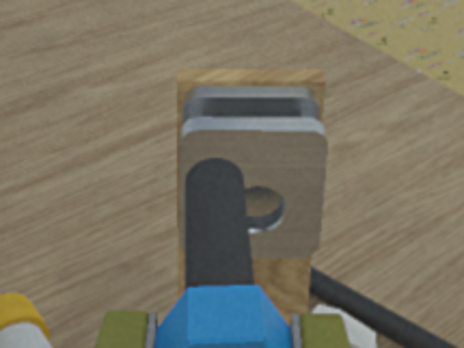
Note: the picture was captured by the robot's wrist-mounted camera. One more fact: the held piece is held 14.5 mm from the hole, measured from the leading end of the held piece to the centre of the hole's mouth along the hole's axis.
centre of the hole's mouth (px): (257, 209)
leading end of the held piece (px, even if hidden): (214, 178)
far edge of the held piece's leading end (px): (215, 198)
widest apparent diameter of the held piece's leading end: 50 px
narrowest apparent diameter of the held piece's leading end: 39 px
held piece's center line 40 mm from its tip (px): (222, 339)
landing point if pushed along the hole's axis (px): (214, 137)
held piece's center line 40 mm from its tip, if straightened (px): (213, 335)
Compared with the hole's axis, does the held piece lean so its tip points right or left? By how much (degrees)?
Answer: left, 2°
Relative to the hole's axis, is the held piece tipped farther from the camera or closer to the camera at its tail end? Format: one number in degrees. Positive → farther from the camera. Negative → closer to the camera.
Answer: 1
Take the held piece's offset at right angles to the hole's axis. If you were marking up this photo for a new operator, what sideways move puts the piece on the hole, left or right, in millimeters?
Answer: Right, 9.5 mm
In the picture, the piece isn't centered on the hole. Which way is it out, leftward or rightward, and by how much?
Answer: Leftward, 9.5 mm
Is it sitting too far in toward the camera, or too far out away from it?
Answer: Too far in toward the camera
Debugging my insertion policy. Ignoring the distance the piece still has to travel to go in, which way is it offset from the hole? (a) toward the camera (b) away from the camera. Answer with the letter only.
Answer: a
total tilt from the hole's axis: 3°
